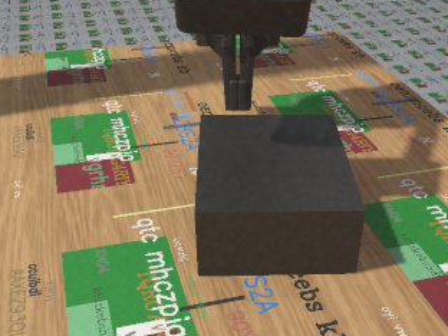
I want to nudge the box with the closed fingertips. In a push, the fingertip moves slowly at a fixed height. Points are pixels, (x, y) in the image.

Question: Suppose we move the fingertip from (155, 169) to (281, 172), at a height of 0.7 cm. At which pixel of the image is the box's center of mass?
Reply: (272, 187)

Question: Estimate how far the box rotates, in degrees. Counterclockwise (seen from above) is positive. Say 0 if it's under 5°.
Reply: -43
